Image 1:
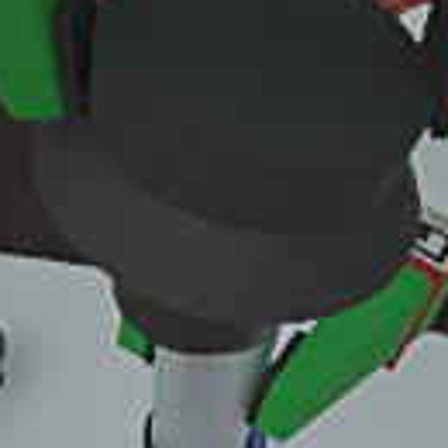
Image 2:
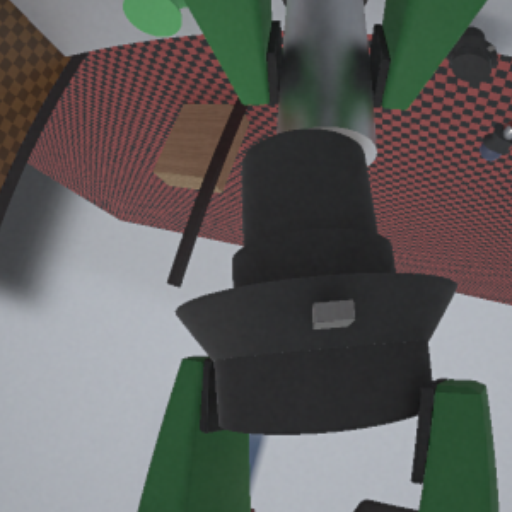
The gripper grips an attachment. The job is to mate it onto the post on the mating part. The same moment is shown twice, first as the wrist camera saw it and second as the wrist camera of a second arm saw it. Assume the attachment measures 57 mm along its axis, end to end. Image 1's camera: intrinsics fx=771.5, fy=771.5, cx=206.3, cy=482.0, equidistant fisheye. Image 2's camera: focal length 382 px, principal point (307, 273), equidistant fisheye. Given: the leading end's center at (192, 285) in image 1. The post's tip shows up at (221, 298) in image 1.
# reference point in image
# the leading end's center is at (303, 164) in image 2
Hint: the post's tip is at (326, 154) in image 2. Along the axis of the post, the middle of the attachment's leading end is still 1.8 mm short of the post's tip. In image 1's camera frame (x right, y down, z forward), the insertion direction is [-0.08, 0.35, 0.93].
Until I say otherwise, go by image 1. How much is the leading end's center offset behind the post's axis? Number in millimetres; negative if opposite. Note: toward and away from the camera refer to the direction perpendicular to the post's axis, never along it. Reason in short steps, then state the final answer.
Image 1: leading end at (192, 285), post at (221, 298)
Image 2: leading end at (303, 164), post at (326, 154)
Let g be the gap along the axis, d the offset away from image 1's camera, and s the offset to the right in image 1
s ≈ -5.6 mm
In image 1 it looks 1.4 mm out along the axis: 0.57 g + 0.82 d + 0.03 s = 1.4
In image 2 it looks 2.4 mm out along the axis: 0.87 g - 0.45 d - 0.19 s = 2.4
Solving: g = 1.9 mm, d = 0.6 mm
Answer: +0.6

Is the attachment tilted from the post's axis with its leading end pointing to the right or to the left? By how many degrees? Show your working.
Leading end at (192, 285)
50 mm back along its center line: (260, 77)
If it were straight, that would be at (216, 69)
The difference has a component of 45.2 px to the right
At about 7.8 px/mm, that's 45.2 / 7.8 = 5.8 mm
Its tail end leans asin(5.8 / 50) = 7° that way, so its leading end points to the left
Answer: left, 7°

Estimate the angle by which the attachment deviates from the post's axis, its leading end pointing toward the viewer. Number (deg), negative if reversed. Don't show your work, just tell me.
0

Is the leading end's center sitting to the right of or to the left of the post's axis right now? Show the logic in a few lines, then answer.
Leading end at (192, 285), post at (221, 298)
Gap along the axis ≈ 1.8 mm
Pushed straight on, it lands at (191, 291)
Its miss has a component of 30.6 px to the left
Scale that way ≈ 5.5 px/mm
Offset = 30.6 / 5.5 = 5.6 mm
Answer: left
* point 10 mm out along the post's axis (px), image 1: (227, 265)
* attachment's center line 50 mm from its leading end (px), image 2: (324, 383)
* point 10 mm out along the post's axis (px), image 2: (326, 192)
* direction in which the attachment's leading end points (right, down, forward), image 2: [-0.09, -0.96, 0.25]
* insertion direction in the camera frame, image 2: [0.02, -0.98, 0.20]
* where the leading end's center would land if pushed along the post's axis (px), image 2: (303, 157)

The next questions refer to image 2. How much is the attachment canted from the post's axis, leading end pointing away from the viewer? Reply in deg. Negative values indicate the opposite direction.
+3

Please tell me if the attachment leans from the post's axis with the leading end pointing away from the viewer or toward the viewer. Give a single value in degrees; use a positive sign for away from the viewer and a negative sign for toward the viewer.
+3
